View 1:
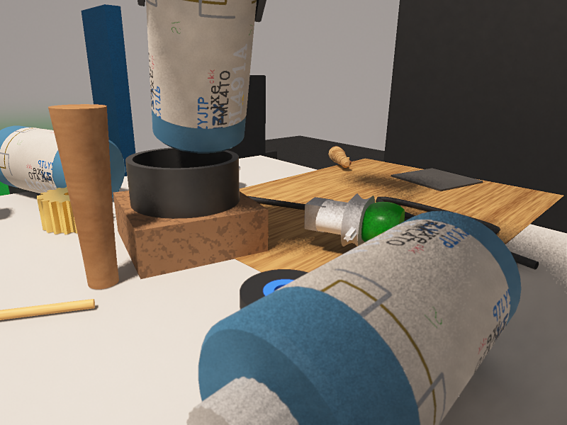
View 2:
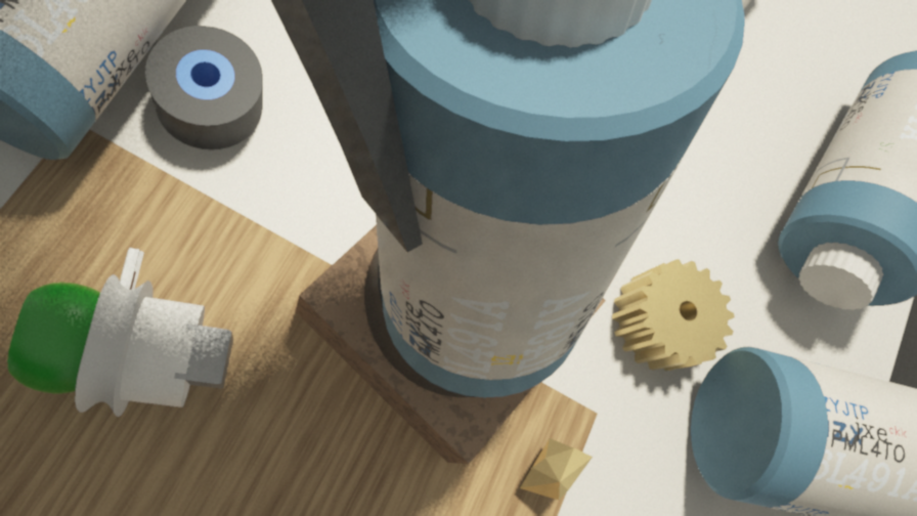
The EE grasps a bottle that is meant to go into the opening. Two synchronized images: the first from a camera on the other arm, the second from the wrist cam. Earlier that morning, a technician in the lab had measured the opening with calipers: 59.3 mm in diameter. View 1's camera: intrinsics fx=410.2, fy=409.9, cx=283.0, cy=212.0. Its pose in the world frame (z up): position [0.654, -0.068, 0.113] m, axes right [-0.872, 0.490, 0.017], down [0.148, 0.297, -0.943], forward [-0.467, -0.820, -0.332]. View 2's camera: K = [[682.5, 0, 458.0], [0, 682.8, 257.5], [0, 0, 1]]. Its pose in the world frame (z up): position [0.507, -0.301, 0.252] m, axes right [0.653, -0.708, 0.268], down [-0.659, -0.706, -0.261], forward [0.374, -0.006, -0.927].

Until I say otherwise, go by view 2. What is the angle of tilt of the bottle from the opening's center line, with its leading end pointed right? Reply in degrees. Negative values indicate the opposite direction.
+12

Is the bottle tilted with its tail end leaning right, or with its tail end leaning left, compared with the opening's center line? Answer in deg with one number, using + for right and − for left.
-12

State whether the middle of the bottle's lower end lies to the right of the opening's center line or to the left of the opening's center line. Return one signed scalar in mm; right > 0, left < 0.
-5.7

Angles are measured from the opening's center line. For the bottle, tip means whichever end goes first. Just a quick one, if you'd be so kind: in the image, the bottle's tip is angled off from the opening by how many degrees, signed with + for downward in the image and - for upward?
+13°

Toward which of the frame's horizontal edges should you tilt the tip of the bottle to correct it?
Toward the top edge

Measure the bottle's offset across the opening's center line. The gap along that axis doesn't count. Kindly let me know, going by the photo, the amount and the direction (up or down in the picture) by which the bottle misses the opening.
Down, 10.5 mm

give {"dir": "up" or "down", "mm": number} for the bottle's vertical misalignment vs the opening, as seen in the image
{"dir": "down", "mm": 10.5}
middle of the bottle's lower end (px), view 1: (199, 133)
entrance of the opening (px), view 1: (183, 156)
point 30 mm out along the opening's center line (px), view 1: (180, 106)
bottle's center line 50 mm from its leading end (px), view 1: (201, 49)
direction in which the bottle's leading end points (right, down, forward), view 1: [-0.14, 0.80, 0.58]
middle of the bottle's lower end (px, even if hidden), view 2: (482, 303)
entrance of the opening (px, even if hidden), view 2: (487, 278)
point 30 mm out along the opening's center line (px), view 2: (522, 252)
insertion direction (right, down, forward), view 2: [-0.27, 0.26, 0.93]
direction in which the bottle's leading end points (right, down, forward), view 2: [-0.06, 0.48, 0.87]
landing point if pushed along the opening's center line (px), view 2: (469, 311)
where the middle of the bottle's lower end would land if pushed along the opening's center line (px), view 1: (200, 154)
